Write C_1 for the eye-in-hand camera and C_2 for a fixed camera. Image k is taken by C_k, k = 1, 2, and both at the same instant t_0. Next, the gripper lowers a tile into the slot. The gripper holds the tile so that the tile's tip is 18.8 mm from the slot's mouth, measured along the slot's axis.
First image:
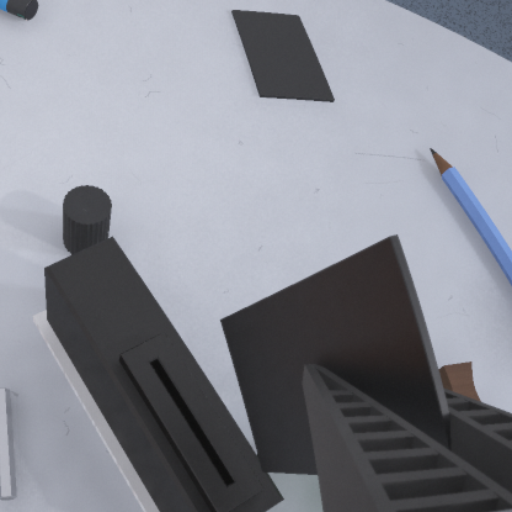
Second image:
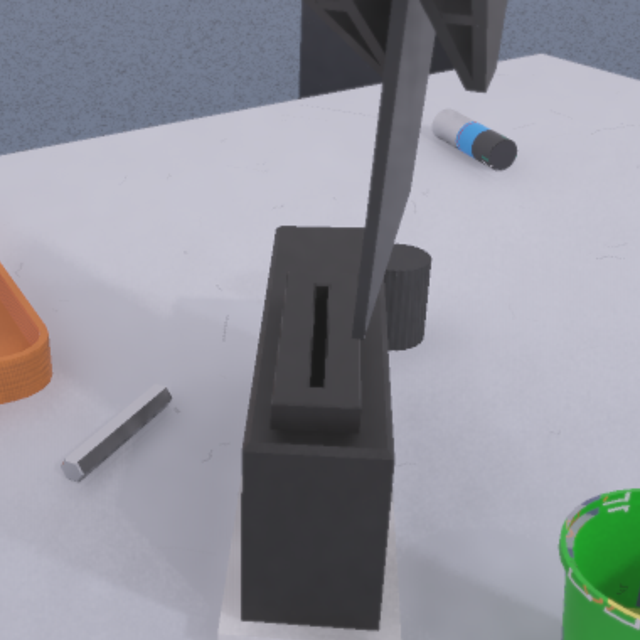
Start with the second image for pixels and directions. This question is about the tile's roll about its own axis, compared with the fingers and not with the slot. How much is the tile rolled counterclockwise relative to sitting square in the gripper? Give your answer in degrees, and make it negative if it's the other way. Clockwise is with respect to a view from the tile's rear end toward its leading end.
+16

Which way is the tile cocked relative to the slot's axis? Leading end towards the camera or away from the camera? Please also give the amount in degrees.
18° away

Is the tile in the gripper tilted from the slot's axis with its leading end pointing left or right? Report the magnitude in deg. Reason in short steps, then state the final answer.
Leading end at (382,260)
50 mm back along its center line: (414,34)
If it were straight, that would be at (402,0)
The difference has a component of 11.5 px right
At about 5.91 px/mm, that's 11.5 / 5.91 = 1.9 mm
Its rear end leans asin(1.9 / 50) = 2° that way, so its leading end points left
=> 2° left

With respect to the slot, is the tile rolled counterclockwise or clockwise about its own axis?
clockwise

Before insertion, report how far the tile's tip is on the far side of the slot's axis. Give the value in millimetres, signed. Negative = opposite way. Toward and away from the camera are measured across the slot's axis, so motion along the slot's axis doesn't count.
-4.2
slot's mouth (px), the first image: (192,420)
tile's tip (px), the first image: (244,395)
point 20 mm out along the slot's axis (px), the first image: (204,400)
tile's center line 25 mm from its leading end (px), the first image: (286,387)
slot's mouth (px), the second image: (319,331)
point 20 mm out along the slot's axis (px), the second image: (323,244)
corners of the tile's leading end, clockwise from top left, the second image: (400,189), (410,191), (363,341), (351,338)
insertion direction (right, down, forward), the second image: [0.03, 0.86, 0.52]
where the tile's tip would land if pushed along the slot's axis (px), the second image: (376,342)
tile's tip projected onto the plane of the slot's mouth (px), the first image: (229,414)
